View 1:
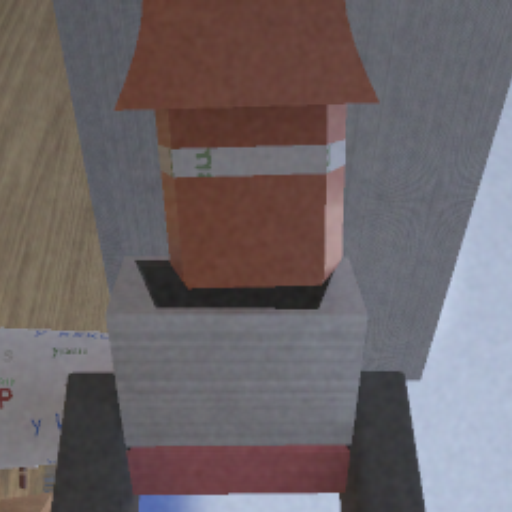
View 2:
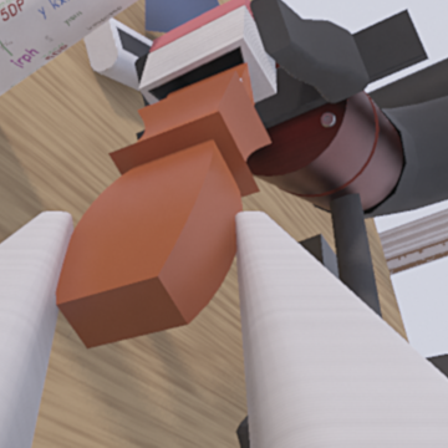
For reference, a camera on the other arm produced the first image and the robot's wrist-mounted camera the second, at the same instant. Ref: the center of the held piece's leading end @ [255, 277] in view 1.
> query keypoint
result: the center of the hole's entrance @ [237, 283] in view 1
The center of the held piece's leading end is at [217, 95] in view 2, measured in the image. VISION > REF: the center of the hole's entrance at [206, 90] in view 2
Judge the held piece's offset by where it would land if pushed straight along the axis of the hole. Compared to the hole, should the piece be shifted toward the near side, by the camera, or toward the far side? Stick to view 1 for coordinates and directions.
Toward the far side, 1.7 mm.

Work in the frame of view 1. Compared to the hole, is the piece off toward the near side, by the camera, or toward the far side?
Toward the near side, 1.7 mm.

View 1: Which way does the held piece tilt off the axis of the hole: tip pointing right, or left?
Right

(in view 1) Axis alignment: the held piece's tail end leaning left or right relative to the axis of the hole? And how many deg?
Left, 2°

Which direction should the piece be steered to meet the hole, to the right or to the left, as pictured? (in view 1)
It should be steered to the left.

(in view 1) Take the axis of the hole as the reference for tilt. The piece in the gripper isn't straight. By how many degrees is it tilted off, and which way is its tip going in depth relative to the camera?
10°, tip toward the camera

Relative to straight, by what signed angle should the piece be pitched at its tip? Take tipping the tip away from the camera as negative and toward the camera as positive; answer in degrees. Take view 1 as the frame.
-10°
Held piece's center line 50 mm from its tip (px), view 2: [173, 194]
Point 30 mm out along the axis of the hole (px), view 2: [198, 158]
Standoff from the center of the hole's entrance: 1.6 mm
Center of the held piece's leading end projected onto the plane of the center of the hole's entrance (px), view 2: [217, 92]
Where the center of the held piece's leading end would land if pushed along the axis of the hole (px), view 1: [255, 288]
